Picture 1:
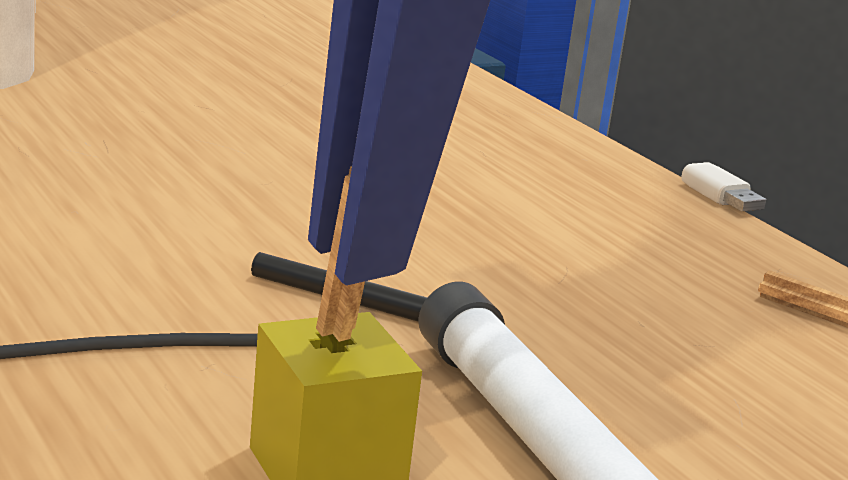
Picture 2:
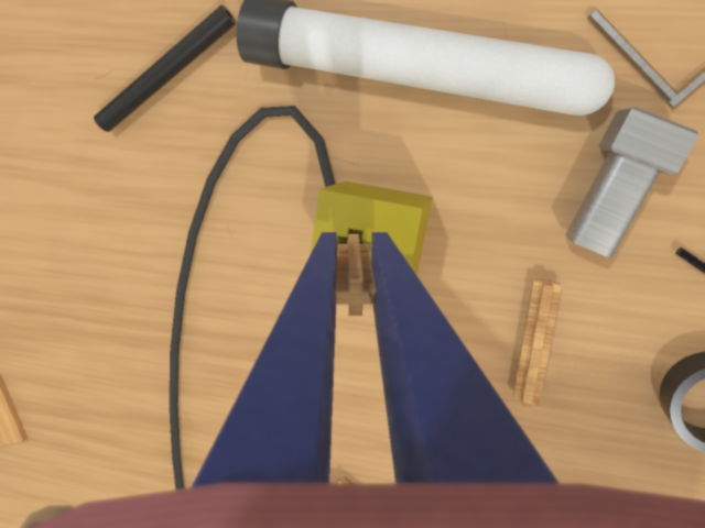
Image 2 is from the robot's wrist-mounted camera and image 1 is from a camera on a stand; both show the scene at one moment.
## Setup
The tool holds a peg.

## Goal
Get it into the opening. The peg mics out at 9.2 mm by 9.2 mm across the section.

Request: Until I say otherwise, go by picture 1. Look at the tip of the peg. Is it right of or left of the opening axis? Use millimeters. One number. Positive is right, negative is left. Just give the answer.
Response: +0.4
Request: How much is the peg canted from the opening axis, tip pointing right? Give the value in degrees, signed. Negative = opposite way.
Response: -5
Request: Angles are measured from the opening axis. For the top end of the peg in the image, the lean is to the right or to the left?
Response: right
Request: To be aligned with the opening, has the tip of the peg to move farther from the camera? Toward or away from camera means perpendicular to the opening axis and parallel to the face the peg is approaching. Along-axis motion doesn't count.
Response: Yes
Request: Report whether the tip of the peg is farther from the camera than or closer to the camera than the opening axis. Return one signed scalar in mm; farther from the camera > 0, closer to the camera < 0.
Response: -0.7
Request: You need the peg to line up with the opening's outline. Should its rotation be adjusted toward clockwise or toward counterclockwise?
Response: It should be adjusted toward clockwise.
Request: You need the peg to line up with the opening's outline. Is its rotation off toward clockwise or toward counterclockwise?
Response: It's off toward counterclockwise.
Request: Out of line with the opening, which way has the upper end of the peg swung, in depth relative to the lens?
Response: Toward the lens
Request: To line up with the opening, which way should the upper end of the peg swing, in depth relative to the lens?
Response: Away from the lens
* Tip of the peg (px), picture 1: (335, 329)
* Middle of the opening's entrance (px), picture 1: (332, 341)
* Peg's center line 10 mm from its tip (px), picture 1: (341, 297)
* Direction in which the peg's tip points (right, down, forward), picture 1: [-0.19, 0.79, 0.58]
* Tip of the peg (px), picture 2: (353, 248)
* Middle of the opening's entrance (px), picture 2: (353, 246)
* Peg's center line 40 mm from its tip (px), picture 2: (355, 290)
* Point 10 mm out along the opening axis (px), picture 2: (345, 252)
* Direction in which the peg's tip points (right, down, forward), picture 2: [0.00, -0.27, 0.96]
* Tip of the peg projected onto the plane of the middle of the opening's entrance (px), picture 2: (355, 246)
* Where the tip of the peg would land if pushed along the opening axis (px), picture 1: (333, 343)
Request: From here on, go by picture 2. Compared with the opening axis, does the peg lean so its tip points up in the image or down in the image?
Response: Up
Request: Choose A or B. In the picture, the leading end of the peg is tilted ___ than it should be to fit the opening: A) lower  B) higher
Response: B
